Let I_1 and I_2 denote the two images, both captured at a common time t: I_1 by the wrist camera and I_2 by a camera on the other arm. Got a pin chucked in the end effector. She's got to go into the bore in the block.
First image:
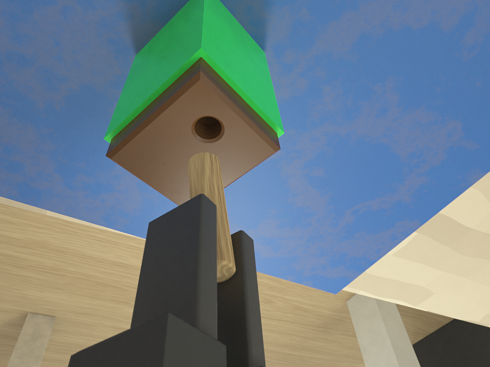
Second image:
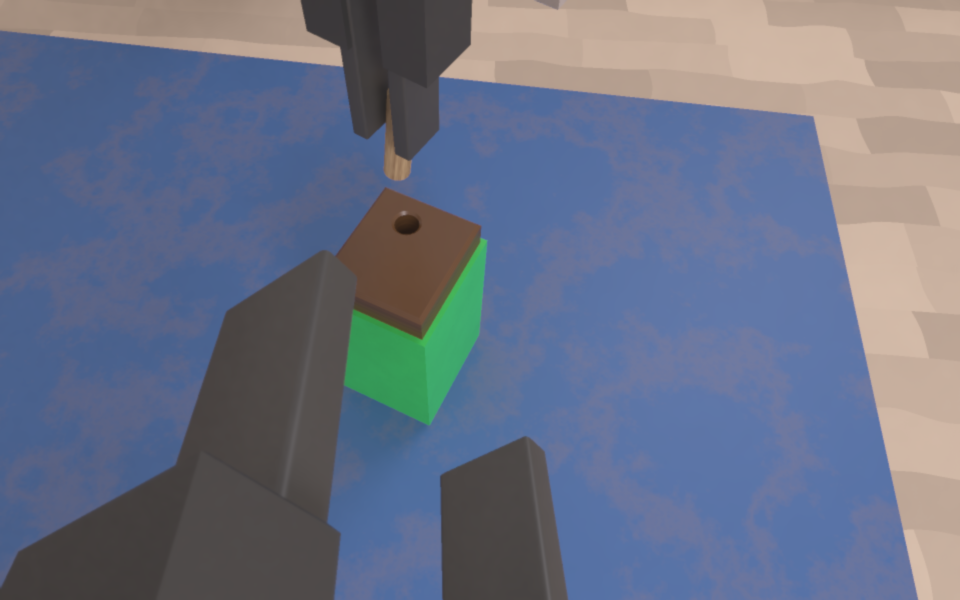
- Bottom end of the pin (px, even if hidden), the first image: (203, 163)
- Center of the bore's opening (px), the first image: (208, 129)
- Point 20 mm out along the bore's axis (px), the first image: (207, 158)
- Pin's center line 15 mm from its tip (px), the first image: (207, 194)
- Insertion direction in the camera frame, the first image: [-0.06, -0.66, 0.75]
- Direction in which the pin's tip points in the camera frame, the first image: [-0.14, -0.72, 0.68]
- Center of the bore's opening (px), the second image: (406, 222)
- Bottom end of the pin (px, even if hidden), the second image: (397, 171)
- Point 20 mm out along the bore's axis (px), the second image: (404, 194)
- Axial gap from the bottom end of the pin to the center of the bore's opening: 29.9 mm
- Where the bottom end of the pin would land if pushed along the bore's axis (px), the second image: (401, 214)
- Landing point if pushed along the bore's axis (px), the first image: (205, 118)

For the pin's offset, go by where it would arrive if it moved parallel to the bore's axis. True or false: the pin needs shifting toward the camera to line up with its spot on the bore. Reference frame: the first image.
False

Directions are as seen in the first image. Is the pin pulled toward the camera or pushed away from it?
pulled

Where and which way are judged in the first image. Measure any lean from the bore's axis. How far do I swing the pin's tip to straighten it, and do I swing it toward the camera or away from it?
4°, away from the camera

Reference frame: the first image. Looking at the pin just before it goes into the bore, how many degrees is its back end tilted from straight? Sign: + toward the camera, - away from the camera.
-4°

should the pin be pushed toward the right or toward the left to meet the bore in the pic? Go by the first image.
toward the right

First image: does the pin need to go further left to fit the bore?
no

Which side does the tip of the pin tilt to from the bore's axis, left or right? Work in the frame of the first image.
Left

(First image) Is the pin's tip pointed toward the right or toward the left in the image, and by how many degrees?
Toward the left, 5°
